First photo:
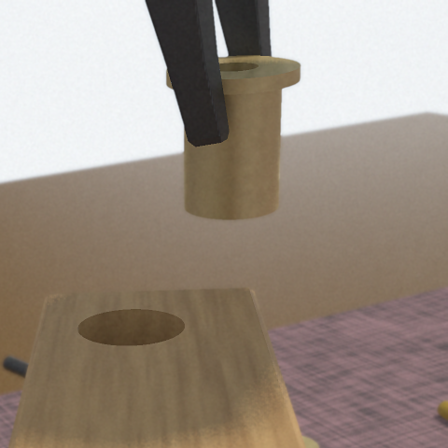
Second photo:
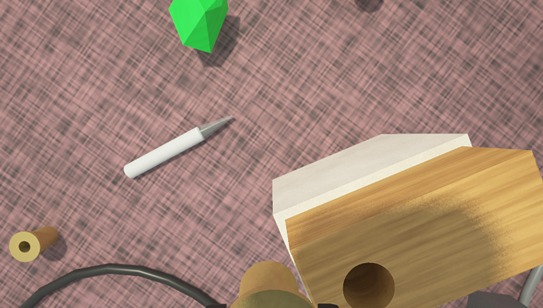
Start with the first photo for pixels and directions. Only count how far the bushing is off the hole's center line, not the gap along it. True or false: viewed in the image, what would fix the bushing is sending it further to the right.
False
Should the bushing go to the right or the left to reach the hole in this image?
The left
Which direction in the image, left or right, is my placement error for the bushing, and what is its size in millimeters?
Right, 13.7 mm
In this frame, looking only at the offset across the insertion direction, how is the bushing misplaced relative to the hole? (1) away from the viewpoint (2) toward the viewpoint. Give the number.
1
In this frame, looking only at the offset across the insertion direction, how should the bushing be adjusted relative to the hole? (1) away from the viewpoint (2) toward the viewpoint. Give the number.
2
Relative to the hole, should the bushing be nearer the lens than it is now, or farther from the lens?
Nearer
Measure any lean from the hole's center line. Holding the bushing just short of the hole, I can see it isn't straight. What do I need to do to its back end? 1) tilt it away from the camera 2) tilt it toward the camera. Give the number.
1
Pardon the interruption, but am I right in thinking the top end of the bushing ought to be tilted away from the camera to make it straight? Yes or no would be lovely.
Yes
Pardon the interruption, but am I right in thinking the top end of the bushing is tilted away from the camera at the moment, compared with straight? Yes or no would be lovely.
No
